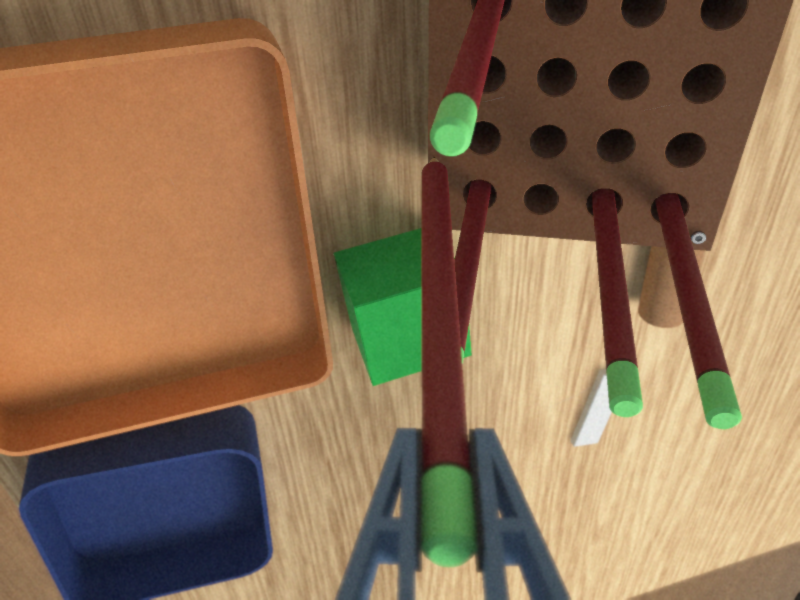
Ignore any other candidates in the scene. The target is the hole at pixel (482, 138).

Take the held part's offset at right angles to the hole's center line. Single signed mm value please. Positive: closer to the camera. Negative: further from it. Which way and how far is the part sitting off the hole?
1
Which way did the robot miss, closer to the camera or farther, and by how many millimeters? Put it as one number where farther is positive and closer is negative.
-1 mm
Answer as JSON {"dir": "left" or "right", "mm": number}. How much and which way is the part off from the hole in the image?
{"dir": "left", "mm": 13}
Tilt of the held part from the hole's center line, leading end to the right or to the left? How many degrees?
Left, 9°
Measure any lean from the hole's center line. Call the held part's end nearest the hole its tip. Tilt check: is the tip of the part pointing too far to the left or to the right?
left
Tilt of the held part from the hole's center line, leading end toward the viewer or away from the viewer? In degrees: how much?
Away, 4°
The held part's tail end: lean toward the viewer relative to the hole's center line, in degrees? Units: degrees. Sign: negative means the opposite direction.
4
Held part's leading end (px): (433, 157)
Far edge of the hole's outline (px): (478, 154)
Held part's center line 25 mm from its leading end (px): (435, 195)
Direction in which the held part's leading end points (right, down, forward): [0.03, -0.58, 0.81]
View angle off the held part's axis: 24°
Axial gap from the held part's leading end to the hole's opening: 24 mm
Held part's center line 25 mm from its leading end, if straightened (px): (420, 198)
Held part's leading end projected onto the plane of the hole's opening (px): (444, 124)
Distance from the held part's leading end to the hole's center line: 13 mm
